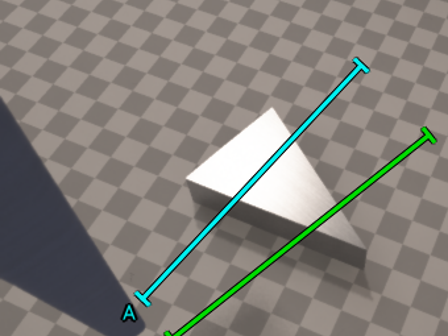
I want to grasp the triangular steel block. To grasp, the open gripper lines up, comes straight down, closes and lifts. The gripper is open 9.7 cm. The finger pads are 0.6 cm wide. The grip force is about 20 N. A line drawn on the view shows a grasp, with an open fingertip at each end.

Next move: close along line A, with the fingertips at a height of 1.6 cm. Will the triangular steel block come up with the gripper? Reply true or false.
false
